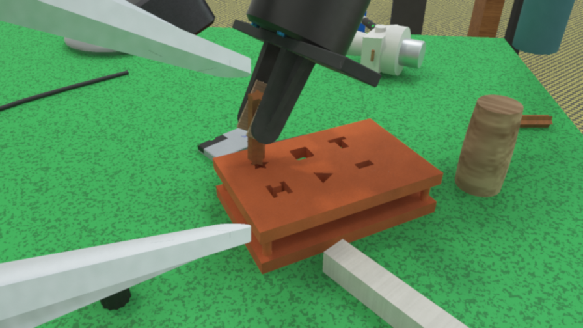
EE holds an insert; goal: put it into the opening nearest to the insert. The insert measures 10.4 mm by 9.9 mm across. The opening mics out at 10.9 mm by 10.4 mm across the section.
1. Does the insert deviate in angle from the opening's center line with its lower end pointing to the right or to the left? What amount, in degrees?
3 degrees left
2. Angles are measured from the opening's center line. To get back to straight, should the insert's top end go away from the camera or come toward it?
Away
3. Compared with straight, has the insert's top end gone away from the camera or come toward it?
Toward
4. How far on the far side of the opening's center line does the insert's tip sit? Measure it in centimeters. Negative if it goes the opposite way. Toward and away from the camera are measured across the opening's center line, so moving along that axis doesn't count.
0.3
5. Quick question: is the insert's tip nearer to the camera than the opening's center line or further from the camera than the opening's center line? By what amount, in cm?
0.3 cm further
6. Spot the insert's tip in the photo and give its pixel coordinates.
(256, 160)
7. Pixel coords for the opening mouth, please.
(259, 164)
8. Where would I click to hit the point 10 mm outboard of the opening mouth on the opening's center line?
(259, 150)
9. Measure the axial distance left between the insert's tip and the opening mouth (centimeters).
0.1
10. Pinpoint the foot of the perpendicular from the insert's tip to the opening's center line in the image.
(259, 163)
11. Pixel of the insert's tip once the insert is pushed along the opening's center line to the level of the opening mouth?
(256, 161)
